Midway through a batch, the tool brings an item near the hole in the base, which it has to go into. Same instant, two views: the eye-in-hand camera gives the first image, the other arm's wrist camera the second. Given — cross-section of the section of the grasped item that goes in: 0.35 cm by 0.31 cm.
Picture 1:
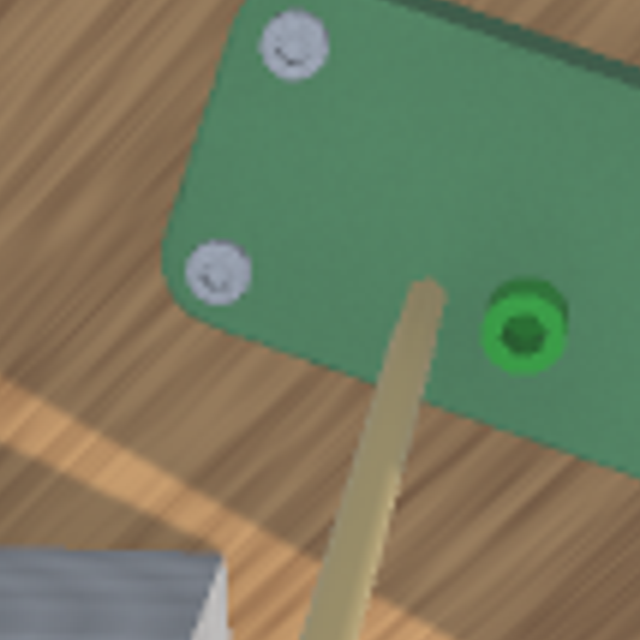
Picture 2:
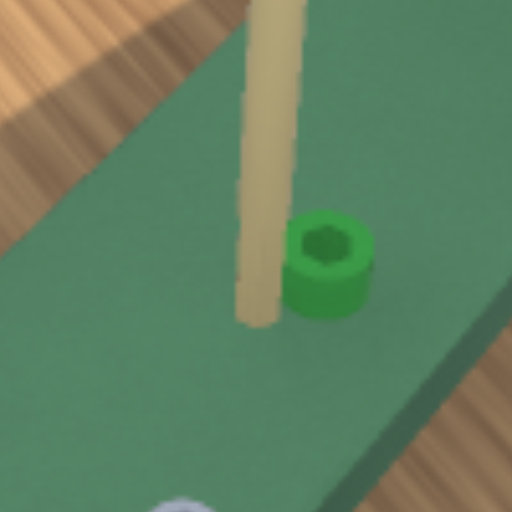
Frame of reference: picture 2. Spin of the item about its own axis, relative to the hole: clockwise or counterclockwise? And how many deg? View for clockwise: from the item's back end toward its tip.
Can't tell exactly from this view: somewhere between 2 degrees clockwise and 31 degrees counterclockwise. A closer look or another angle would help.

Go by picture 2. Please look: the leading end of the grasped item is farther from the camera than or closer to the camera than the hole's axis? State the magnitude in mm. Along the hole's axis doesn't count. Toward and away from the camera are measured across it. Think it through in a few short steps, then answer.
Picture 2: tip at (256, 312), hole at (326, 244)
Picture 1: tip at (426, 296), hole at (523, 335)
Let g be the gap along the axis, d the offset away from picture 2's camera, and s the offset to the right in picture 2
s ≈ -4.6 mm
In picture 2 it looks -5.2 mm out along the axis: 0.7 g + 0.72 d + 0.01 s = -5.2
In picture 1 it looks -8.3 mm across the axis (right is positive): 0.95 d + 0.32 s = -8.3
Solving: g = 0.0 mm, d = -7.2 mm
=> 7.2 mm closer

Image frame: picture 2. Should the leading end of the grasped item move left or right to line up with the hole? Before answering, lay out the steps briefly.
Tip at (256, 312), hole at (326, 244)
Gap along the axis ≈ 0.2 mm
Pushed straight in, it lands at (256, 313)
Its miss has a component of 64.5 px left
Scale that way ≈ 14.15 px/mm
Offset = 64.5 / 14.15 = 4.6 mm
=> right

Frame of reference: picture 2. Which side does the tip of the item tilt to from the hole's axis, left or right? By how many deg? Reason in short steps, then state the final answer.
Tip at (256, 312)
20 mm back along its center line: (271, 104)
If it were straight, that would be at (271, 104)
The difference has a component of 0.0 px right
At about 15.43 px/mm, that's 0.0 / 15.43 = 0.0 mm
Its back end leans asin(0.0 / 20) = 0° that way
=> 0 degrees
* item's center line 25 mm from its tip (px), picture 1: (393, 412)
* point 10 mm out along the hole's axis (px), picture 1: (515, 380)
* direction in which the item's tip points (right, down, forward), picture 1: [0.20, -0.45, 0.87]
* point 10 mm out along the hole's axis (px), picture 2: (336, 144)
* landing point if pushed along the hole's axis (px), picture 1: (426, 295)

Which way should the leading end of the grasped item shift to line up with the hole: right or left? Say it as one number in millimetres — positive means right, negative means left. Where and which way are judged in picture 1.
8.4

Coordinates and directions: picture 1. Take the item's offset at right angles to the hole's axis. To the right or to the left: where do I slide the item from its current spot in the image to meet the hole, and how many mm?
To the right, 8.4 mm

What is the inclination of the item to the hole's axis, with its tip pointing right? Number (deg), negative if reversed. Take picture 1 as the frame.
0
